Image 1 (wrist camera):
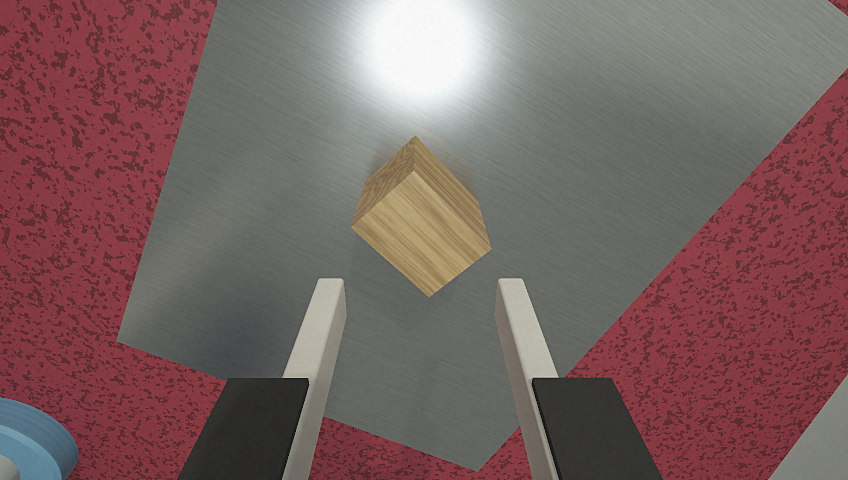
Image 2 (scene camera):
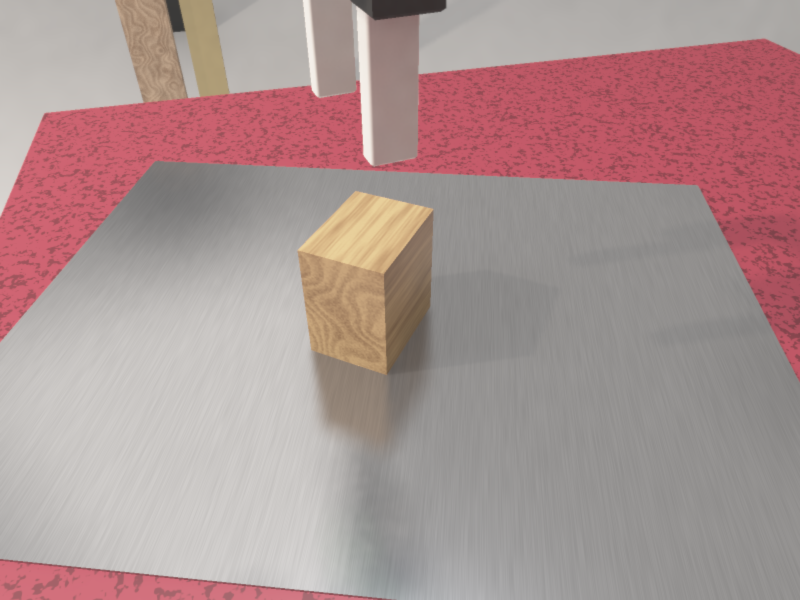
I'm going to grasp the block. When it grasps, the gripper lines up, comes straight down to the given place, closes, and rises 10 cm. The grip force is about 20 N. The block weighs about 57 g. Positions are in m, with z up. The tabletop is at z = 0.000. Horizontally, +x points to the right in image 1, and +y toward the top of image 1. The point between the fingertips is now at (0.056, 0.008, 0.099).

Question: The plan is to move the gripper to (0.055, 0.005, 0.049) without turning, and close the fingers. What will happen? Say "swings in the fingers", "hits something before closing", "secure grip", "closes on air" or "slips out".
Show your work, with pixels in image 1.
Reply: Open fingertips: (362, 237) and (477, 237)
Their height above the table: 0.049 m
Way in: a finger hits the block at (356, 226).
Answer: hits something before closing

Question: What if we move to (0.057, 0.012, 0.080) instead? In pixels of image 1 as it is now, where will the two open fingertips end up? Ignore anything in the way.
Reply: (355, 257) and (492, 257)

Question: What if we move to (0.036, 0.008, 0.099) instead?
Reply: (287, 297) and (437, 297)

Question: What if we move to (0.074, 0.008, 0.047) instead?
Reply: (406, 227) and (521, 227)

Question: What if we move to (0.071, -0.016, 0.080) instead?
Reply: (395, 319) and (522, 319)
